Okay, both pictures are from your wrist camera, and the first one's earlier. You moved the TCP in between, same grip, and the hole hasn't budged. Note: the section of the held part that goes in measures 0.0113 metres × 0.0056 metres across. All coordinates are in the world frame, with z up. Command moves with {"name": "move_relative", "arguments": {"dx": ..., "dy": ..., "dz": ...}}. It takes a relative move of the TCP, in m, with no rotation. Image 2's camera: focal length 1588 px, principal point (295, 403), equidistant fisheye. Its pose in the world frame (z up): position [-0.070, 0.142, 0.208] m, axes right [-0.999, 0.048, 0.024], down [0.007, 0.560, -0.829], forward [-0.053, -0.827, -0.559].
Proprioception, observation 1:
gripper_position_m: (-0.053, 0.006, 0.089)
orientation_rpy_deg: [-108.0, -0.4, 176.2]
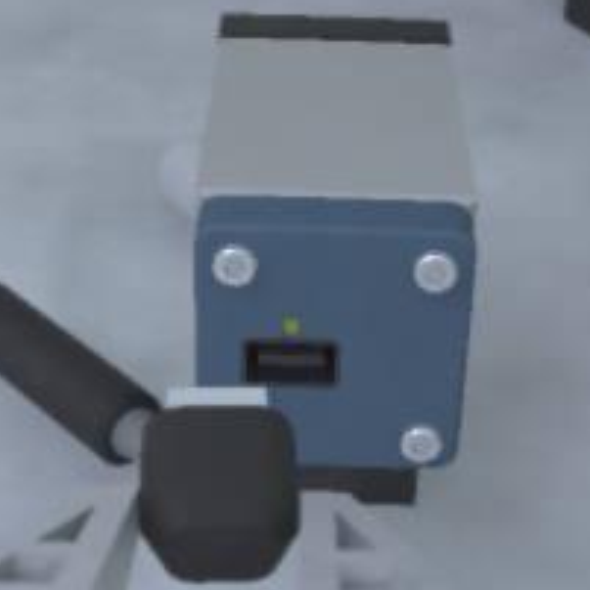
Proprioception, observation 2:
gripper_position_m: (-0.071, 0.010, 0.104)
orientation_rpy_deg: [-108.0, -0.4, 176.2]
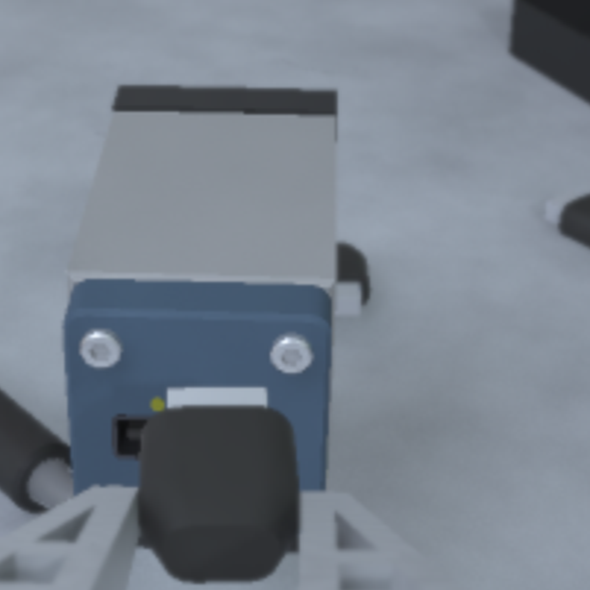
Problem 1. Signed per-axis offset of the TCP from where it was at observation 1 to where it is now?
(-0.018, 0.004, 0.015)

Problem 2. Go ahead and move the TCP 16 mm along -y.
{"name": "move_relative", "arguments": {"dx": 0.000, "dy": -0.016, "dz": 0.000}}
